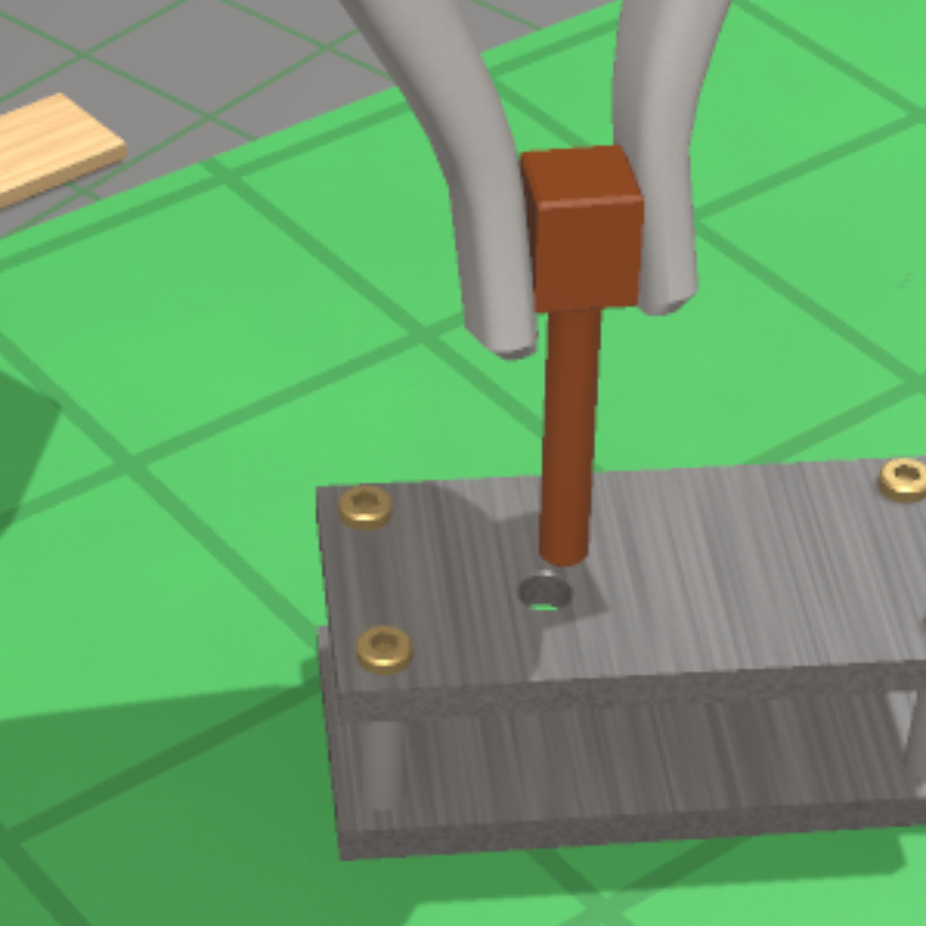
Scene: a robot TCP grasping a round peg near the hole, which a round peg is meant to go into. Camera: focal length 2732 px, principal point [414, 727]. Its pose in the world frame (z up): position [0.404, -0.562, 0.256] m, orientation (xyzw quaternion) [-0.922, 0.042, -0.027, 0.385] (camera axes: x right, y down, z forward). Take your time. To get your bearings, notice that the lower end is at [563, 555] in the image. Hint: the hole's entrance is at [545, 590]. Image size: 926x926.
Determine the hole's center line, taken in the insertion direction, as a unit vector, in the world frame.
[0.00, 0.00, -1.00]

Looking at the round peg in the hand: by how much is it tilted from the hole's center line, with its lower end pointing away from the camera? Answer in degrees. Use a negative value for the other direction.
-2

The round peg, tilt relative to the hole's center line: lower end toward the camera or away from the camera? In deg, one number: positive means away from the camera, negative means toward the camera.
-2

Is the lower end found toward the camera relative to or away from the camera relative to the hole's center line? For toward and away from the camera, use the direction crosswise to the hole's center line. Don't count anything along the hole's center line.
away

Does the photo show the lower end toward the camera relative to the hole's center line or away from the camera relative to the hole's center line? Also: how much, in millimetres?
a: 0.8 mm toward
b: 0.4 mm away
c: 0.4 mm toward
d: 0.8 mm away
d

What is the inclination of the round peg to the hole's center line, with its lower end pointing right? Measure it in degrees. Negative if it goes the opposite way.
1

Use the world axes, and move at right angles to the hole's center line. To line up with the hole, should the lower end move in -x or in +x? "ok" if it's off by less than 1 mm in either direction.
-x

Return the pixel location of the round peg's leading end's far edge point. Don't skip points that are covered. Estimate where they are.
[564, 543]

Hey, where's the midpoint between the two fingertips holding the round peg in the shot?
[583, 324]

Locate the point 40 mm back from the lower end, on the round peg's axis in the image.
[577, 256]

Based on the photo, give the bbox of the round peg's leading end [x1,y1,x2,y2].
[544, 543, 581, 567]

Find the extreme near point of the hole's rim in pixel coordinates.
[543, 608]

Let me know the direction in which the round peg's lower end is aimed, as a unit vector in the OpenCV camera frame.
[0.00, 0.74, 0.67]

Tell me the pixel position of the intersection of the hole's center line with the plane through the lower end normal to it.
[547, 559]

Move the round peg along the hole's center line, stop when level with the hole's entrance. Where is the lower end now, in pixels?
[560, 587]
